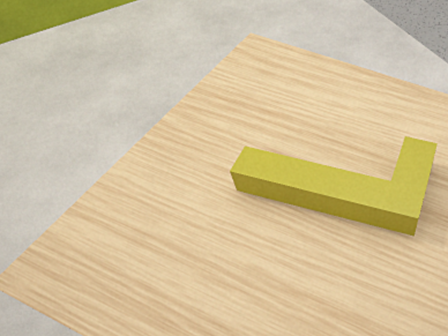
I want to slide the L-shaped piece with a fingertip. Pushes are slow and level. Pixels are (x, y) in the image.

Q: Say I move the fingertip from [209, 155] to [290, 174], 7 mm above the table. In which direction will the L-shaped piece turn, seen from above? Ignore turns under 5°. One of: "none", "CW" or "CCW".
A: none
